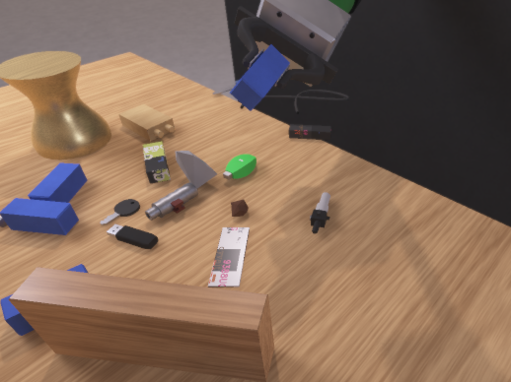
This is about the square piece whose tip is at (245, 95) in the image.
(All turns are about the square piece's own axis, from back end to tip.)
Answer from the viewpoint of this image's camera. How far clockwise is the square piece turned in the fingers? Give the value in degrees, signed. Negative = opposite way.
15

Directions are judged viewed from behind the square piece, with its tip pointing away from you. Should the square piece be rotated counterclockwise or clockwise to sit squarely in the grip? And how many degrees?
15 deg clockwise
